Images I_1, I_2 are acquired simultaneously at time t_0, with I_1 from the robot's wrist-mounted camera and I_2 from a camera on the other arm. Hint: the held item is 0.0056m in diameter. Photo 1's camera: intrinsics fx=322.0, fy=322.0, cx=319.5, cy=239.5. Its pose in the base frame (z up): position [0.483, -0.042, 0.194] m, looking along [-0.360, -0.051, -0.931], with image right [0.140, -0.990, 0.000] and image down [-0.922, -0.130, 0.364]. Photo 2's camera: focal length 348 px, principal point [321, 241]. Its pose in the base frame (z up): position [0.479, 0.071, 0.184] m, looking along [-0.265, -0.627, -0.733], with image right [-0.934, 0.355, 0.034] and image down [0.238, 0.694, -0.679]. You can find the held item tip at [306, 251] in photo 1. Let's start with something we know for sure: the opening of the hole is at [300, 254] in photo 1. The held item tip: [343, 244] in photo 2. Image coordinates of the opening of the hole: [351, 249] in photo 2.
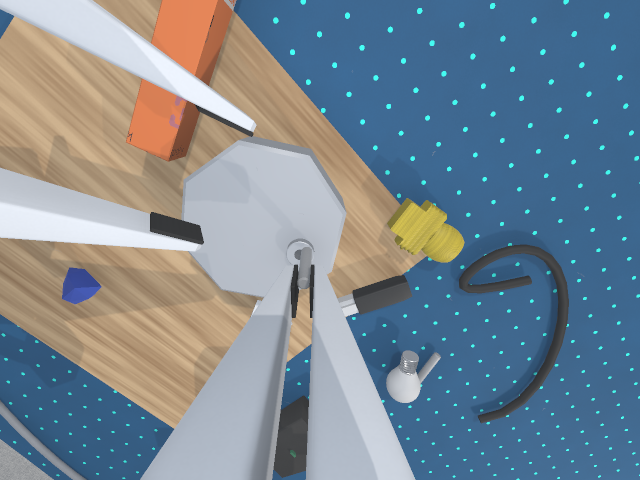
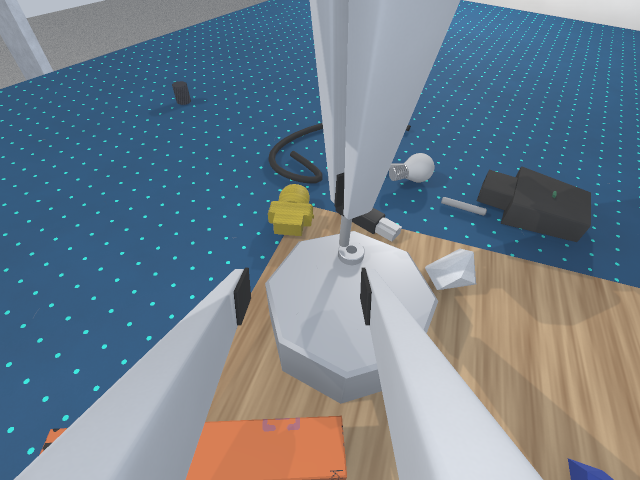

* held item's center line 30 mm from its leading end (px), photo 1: [304, 279]
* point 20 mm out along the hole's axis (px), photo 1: [297, 272]
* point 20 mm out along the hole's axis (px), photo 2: [355, 223]
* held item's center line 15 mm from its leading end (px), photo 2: [346, 224]
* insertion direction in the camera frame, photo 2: [-0.03, 0.68, 0.73]
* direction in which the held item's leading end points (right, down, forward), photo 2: [-0.03, 0.68, 0.73]
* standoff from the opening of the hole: 2.4 mm
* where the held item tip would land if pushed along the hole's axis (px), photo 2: [343, 247]
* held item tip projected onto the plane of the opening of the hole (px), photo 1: [306, 249]
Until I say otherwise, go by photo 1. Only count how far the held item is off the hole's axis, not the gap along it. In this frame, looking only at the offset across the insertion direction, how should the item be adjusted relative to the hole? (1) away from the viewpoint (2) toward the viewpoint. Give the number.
1
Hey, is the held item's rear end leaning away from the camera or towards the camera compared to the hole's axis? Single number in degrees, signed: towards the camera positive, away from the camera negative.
0
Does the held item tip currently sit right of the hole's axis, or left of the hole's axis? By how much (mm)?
right, 3.2 mm
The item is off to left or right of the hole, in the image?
Right
